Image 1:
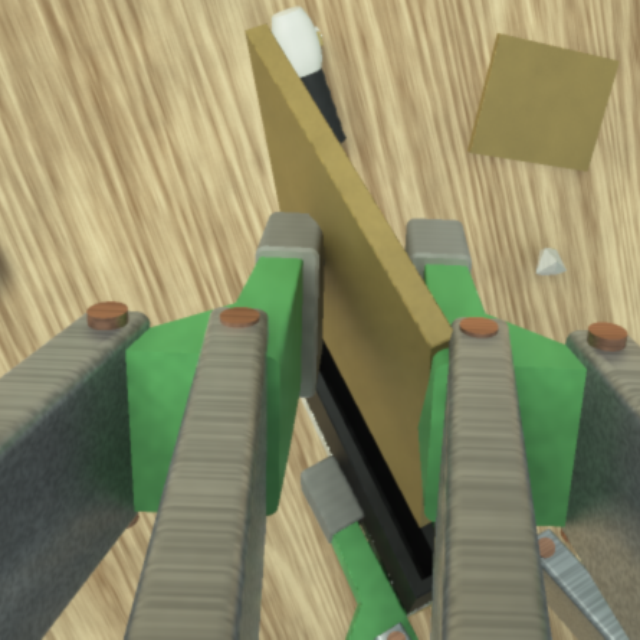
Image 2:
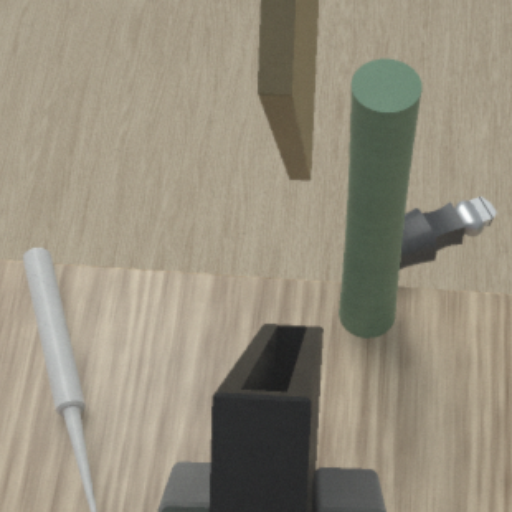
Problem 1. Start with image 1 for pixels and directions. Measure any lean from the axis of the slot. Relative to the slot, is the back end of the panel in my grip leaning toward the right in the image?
No

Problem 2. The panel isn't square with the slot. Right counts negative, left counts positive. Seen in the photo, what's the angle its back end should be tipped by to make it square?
-3°

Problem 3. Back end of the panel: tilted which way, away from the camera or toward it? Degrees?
Away from the camera, 5°

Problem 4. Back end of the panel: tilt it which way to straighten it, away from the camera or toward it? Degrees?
Toward the camera, 5°

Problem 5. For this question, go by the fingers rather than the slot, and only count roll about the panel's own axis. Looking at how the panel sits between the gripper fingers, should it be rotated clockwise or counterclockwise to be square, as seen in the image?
Clockwise

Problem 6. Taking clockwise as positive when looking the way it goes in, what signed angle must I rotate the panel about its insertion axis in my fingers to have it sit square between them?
28°

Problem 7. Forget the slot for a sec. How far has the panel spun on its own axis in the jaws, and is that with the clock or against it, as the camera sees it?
28 degrees against the clock

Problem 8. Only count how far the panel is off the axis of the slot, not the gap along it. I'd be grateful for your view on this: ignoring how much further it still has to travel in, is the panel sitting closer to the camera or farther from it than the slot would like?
farther

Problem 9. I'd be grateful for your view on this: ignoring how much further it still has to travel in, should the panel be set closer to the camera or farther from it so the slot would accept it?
closer

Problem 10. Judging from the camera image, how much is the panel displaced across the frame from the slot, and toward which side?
2.6 mm toward the left

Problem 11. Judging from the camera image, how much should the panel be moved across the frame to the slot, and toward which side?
2.6 mm toward the right

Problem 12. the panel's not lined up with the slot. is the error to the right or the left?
to the left
